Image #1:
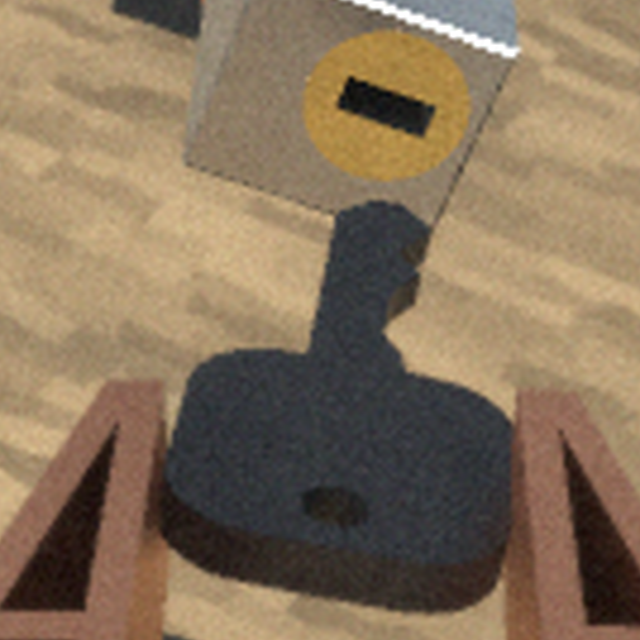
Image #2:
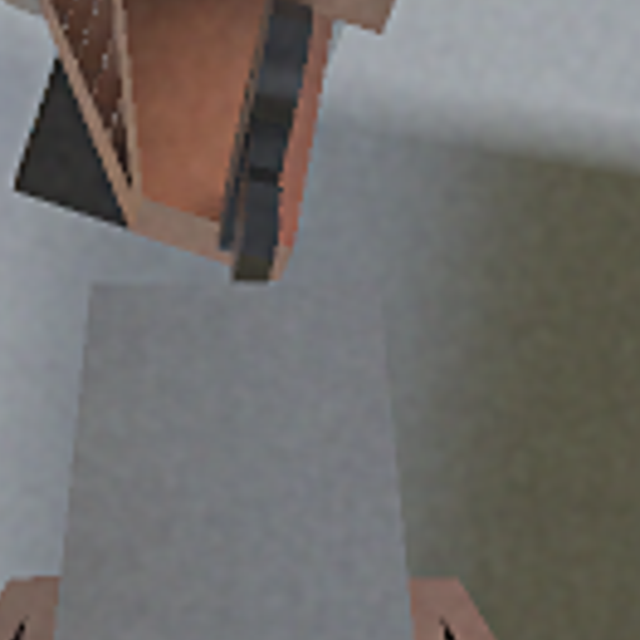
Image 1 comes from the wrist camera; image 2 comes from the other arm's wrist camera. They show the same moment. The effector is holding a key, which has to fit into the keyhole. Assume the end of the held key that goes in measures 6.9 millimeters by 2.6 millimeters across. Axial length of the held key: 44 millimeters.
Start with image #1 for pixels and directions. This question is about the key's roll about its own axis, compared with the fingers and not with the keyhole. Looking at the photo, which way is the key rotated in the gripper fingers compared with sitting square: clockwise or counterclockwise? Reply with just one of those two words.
clockwise
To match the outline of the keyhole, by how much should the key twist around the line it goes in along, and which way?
Clockwise, 12°.
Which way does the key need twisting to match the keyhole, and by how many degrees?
Clockwise, 12°
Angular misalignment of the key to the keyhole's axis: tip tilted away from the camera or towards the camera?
Away
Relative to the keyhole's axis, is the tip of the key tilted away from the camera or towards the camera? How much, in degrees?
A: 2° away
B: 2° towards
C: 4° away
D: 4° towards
C
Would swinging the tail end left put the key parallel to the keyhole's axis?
No
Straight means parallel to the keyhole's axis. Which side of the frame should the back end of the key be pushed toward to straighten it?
Right
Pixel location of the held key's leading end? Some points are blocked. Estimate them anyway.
(385, 217)
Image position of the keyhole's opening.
(386, 107)
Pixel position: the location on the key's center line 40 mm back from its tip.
(331, 528)
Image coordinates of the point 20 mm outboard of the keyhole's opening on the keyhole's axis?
(386, 240)
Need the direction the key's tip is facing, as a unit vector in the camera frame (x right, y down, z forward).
[0.11, -0.52, 0.85]
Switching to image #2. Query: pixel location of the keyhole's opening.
(255, 386)
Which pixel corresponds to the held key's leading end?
(254, 270)
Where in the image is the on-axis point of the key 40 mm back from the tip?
(267, 96)
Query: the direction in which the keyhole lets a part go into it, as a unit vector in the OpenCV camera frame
[-0.01, 0.59, -0.81]
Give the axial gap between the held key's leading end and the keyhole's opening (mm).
16.8 mm
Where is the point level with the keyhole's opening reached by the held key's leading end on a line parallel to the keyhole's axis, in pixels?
(255, 386)
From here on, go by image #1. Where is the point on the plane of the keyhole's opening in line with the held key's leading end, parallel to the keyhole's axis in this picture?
(385, 107)
